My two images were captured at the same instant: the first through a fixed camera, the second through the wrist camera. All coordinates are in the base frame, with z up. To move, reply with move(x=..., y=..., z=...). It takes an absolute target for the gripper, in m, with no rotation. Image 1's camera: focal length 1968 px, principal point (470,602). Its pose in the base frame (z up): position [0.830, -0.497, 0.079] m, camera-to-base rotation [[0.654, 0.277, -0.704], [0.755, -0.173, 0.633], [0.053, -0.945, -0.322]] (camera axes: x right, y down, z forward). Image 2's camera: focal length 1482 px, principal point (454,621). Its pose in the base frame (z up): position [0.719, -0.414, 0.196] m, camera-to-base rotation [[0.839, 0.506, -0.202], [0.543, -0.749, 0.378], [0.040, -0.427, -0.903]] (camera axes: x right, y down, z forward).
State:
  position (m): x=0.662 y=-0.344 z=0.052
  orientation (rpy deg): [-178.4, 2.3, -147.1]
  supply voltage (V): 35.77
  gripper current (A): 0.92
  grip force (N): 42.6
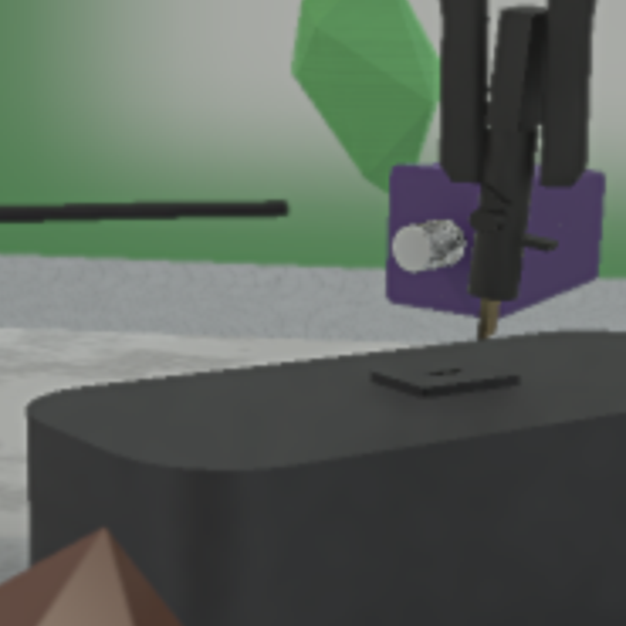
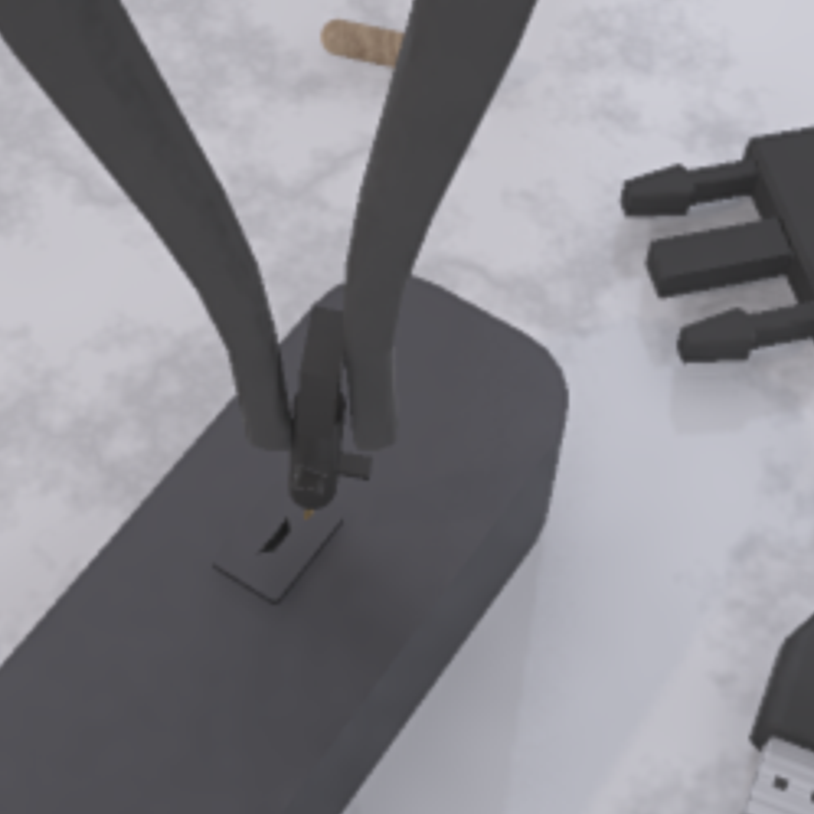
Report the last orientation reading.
[-178.4, 2.3, -147.1]
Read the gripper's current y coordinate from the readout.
-0.344
